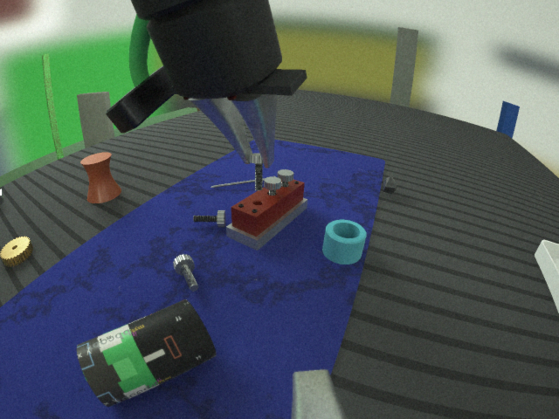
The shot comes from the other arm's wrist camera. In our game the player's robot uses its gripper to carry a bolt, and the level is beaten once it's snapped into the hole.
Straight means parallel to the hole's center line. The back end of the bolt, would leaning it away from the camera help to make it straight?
No
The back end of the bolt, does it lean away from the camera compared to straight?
Yes
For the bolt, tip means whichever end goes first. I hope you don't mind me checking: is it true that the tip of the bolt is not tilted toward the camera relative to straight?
No
